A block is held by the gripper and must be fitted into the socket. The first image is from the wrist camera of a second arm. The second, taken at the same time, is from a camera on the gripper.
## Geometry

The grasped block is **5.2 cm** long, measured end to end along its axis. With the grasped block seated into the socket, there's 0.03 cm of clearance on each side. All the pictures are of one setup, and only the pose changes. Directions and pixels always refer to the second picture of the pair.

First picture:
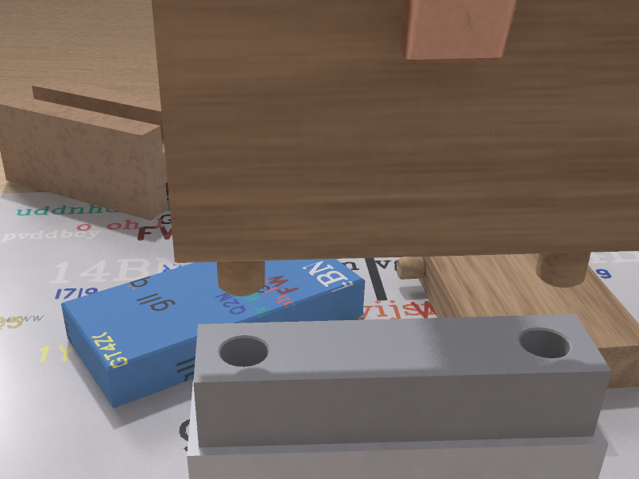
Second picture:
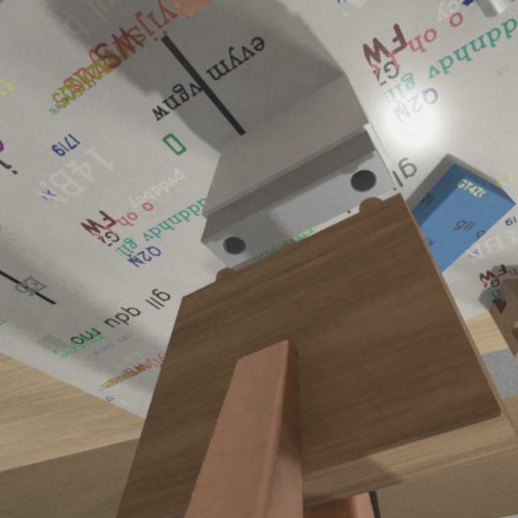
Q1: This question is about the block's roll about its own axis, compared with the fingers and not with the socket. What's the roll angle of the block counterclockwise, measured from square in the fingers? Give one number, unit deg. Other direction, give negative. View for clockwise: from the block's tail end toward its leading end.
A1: 0.0
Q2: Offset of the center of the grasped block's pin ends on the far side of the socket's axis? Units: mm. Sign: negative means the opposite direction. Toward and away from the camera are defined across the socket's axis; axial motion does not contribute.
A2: 0.0
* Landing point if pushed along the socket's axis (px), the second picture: (295,215)
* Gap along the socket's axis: 11.5 mm

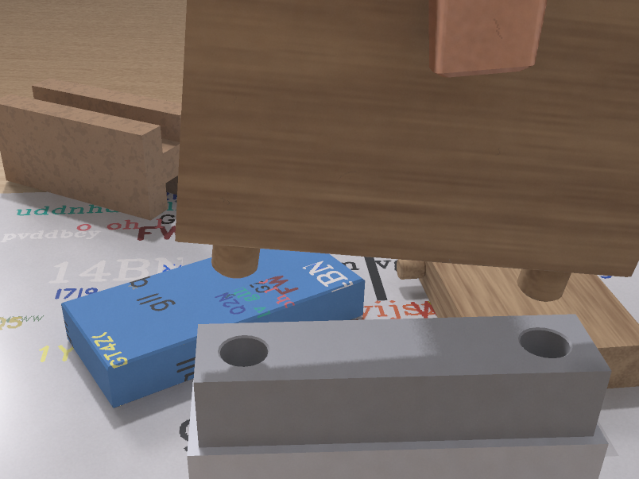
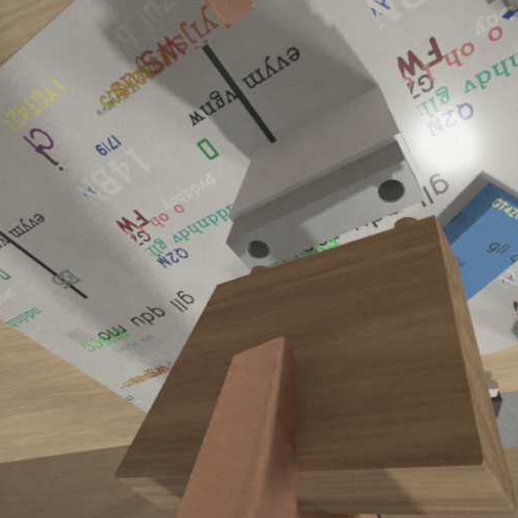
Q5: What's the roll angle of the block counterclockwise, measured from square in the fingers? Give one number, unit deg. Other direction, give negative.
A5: +1.0
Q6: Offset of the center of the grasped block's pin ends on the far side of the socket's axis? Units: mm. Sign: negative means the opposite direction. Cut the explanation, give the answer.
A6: +1.9
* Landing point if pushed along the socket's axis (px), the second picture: (328,227)
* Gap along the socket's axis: 10.1 mm

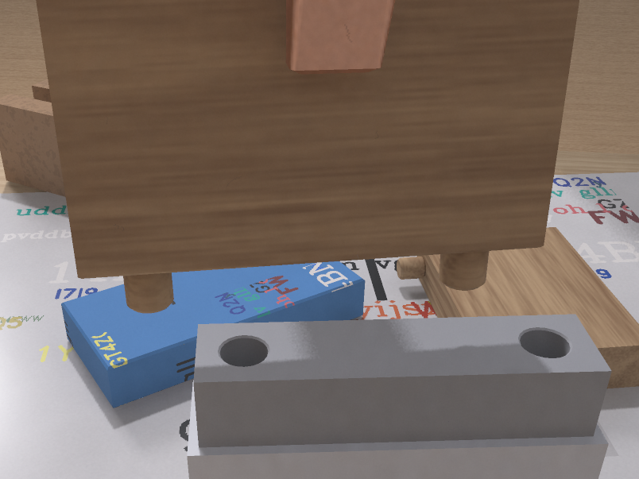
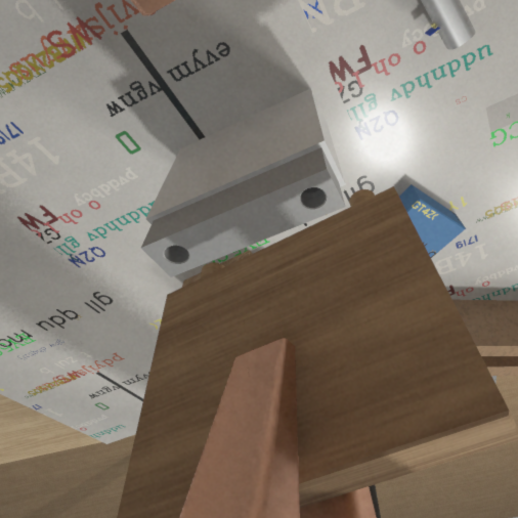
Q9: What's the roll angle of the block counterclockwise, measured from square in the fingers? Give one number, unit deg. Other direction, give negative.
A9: -2.1
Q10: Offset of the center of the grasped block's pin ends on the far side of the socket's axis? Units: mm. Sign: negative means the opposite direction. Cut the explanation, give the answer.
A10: -6.0
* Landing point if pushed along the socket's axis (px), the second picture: (283,212)
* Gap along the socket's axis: 9.5 mm

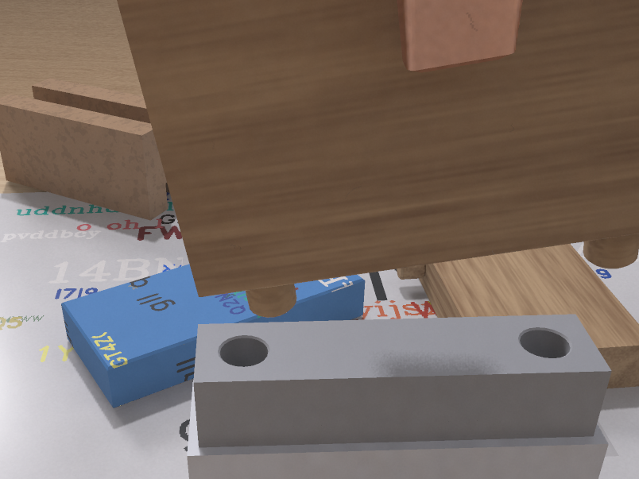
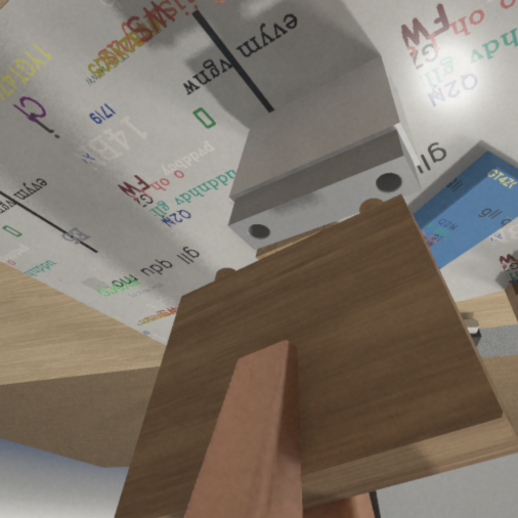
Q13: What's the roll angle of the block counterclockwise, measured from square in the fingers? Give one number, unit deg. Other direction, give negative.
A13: -0.8
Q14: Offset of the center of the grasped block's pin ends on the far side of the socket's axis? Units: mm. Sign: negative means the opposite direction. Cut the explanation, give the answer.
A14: -1.7
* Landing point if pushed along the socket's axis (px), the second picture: (299,204)
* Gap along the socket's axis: 14.3 mm
